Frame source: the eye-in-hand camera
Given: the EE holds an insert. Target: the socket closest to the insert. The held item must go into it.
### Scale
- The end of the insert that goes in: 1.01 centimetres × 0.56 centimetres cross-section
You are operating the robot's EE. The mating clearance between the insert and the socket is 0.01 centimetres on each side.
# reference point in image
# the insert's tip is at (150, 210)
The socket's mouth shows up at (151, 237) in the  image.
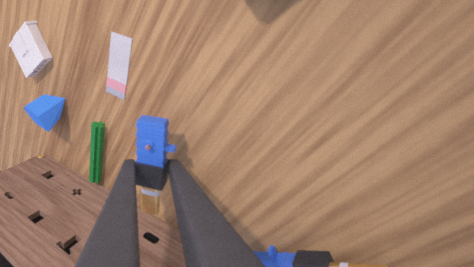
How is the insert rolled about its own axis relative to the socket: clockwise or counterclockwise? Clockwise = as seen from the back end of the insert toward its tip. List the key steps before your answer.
Across its tip, its midline runs from (142, 208) to (158, 212)
Matched to the socket, that would run from (143, 206) to (157, 214)
So it's rolled about 18° counterclockwise
Answer: counterclockwise
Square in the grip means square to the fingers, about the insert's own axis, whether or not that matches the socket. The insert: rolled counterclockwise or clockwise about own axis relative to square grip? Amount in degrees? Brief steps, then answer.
Across its tip, its midline runs from (142, 208) to (158, 212)
Square in the fingers, that would run from (142, 210) to (158, 210)
So it's rolled about 23° clockwise
Answer: clockwise, 23°
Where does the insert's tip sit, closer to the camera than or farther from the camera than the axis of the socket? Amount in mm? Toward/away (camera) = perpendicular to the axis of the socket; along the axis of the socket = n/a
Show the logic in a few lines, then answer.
Tip at (150, 210), socket at (151, 237)
Gap along the axis ≈ 22.3 mm
Pushed straight in, it lands at (149, 239)
Its miss has a component of 1.6 px closer to the camera
Scale that way ≈ 1.27 px/mm
Offset = 1.6 / 1.27 = 1.3 mm
Answer: closer, 1.3 mm
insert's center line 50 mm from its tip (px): (152, 131)
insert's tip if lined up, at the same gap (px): (152, 209)
